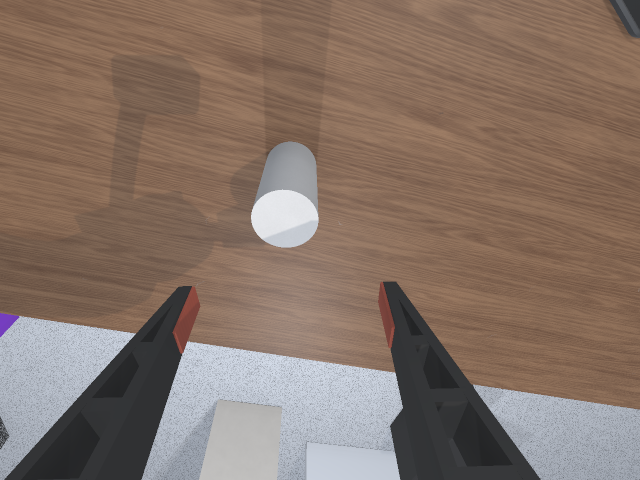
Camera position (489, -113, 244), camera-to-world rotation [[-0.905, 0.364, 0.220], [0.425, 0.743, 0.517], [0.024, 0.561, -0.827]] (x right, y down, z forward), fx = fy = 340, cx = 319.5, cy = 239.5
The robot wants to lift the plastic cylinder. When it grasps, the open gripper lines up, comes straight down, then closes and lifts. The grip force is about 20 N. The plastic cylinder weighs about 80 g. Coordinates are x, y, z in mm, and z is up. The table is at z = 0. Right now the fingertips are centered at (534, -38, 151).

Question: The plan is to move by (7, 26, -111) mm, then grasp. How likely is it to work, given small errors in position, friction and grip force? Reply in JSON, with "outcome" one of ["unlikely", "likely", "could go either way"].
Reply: {"outcome": "could go either way"}

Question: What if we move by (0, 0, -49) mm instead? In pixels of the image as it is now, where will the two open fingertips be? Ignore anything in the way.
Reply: (225, 226) and (362, 223)

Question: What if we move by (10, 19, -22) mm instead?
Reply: (217, 297) and (364, 294)

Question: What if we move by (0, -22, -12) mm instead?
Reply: (169, 232) and (353, 229)

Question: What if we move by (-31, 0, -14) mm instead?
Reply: (275, 243) and (449, 239)
